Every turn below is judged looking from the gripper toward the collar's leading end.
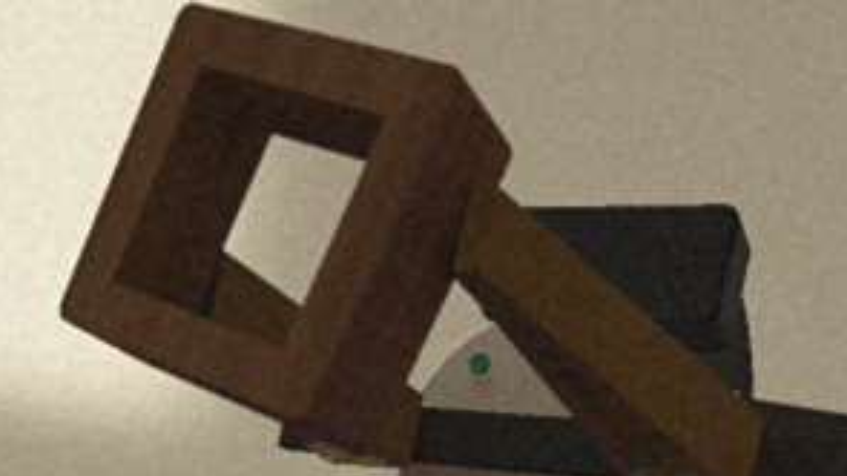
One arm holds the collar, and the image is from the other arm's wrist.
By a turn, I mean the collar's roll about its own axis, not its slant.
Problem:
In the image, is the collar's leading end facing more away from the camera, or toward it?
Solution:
toward

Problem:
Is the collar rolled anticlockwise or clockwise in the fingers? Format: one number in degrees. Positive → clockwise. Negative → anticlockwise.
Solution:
-15.8

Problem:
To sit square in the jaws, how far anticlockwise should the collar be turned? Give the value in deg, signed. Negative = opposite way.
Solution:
-15.8
